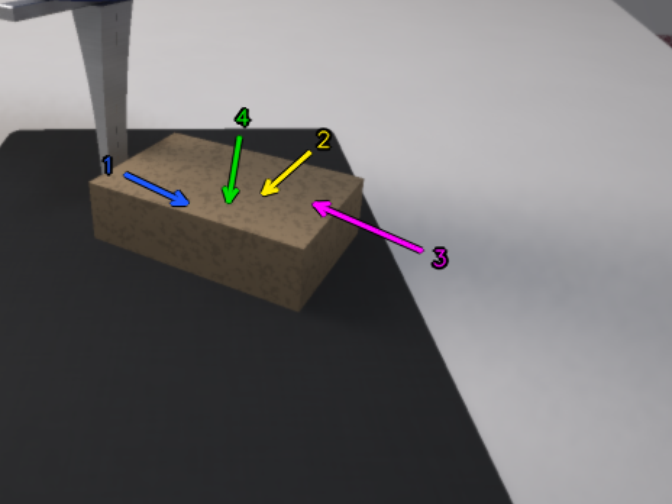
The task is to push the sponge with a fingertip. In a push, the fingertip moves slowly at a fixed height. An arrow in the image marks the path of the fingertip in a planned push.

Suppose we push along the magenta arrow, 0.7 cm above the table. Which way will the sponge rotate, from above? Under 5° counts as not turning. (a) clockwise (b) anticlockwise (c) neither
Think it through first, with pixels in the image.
The push goes from (420, 250) to (315, 204).
In the image, it goes mostly left.
The center of mass is at (227, 208). Projected to the push's height, it's at (227, 222).
The push's line passes above the center of mass.
Pushing left, above the center of mass, turns it counterclockwise.
Answer: b
